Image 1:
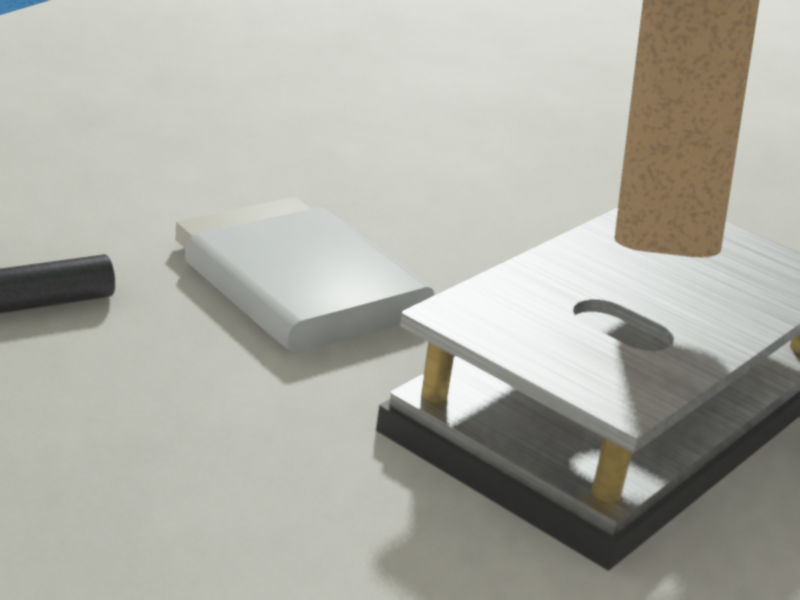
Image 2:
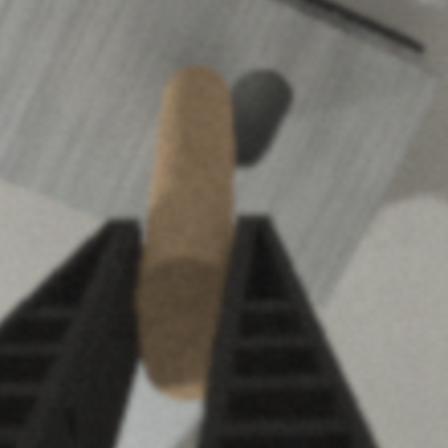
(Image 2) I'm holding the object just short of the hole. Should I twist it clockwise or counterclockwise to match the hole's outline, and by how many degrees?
Clockwise, 30 degrees.

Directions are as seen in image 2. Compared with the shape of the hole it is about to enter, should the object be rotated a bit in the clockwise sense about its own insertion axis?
Yes

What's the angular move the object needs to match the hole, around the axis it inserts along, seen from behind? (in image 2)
30 degrees clockwise

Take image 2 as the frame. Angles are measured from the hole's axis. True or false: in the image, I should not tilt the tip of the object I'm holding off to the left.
False

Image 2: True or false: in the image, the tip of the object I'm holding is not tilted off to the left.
True

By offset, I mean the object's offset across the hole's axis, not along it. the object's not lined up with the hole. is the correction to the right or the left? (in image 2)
to the right

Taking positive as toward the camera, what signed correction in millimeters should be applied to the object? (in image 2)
-6.6 mm

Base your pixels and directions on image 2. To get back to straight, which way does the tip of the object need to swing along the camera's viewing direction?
Away from the camera

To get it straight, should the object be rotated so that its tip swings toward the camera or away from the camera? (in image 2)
Away from the camera

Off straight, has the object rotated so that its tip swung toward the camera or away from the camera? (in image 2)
Toward the camera
